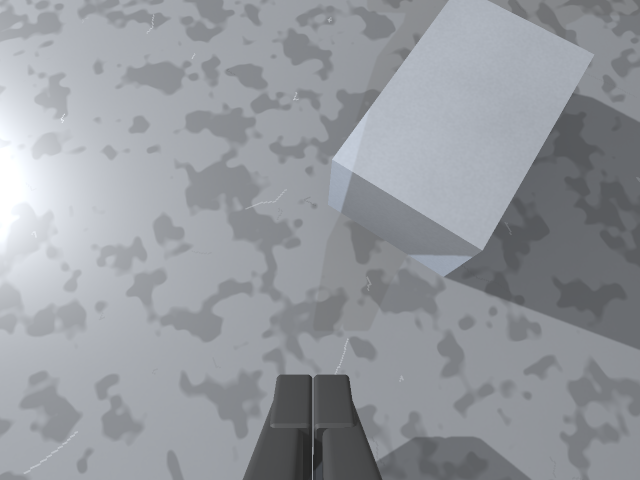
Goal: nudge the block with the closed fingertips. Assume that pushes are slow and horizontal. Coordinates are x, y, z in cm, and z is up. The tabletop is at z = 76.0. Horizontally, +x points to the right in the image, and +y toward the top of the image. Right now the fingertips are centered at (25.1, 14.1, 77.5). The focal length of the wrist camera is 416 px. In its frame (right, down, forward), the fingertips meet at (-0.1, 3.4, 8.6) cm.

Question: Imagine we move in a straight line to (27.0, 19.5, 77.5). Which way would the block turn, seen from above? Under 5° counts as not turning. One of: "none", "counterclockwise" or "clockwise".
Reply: clockwise

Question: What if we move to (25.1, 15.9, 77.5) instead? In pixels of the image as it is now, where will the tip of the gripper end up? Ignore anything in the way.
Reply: (313, 315)
